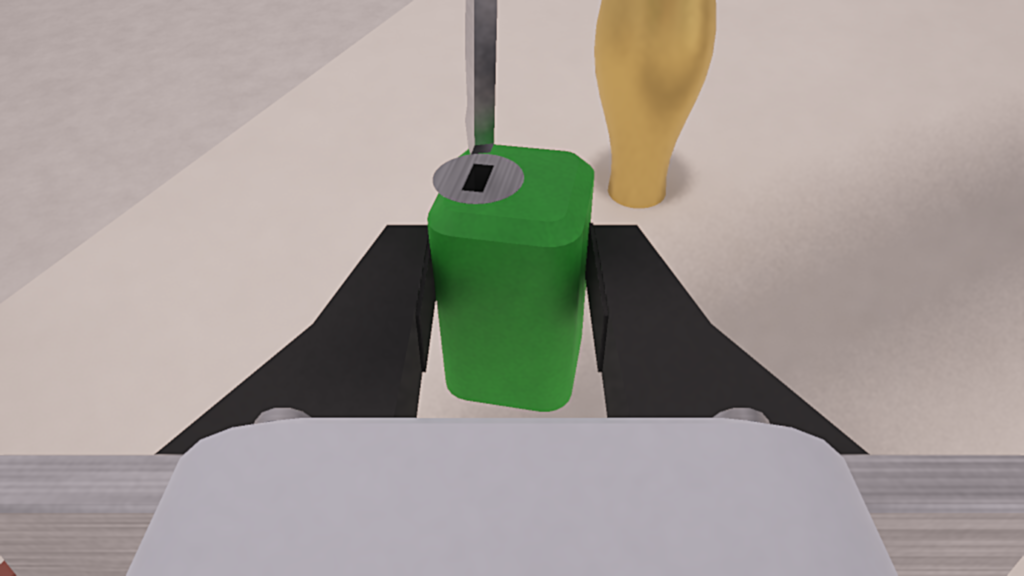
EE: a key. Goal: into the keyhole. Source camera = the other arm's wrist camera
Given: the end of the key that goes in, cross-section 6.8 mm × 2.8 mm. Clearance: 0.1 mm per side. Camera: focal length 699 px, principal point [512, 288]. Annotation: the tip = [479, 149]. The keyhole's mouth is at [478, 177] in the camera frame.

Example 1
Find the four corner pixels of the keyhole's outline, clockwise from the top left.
[473, 163], [494, 165], [483, 193], [461, 190]
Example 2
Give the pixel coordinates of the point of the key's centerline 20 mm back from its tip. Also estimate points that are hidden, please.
[479, 7]
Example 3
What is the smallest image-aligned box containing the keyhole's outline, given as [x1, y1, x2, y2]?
[461, 163, 494, 193]
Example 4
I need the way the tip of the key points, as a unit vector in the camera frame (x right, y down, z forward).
[-0.04, 0.71, 0.70]
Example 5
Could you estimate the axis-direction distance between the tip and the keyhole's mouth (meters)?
0.0026 m
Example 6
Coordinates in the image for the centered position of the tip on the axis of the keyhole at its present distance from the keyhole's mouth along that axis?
[477, 161]
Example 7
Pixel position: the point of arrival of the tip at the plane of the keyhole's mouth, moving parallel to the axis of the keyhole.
[479, 165]
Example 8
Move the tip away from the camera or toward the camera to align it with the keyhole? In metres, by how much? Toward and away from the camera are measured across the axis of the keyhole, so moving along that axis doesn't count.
toward, 0.0033 m
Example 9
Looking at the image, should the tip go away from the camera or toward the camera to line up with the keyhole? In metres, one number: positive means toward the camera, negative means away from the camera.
0.0033
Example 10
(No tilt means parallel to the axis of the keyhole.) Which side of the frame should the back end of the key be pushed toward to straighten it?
Left
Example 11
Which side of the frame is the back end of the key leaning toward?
Right
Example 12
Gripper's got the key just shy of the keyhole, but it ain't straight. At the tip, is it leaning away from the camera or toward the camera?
Away
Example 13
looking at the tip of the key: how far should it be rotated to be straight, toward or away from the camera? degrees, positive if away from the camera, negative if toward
-3°
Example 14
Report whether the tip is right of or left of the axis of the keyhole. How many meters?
right, 0.0003 m
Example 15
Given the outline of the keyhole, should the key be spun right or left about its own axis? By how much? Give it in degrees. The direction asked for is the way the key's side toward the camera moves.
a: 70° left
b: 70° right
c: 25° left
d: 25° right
c
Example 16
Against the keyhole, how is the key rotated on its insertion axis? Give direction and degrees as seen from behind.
Anticlockwise 25°
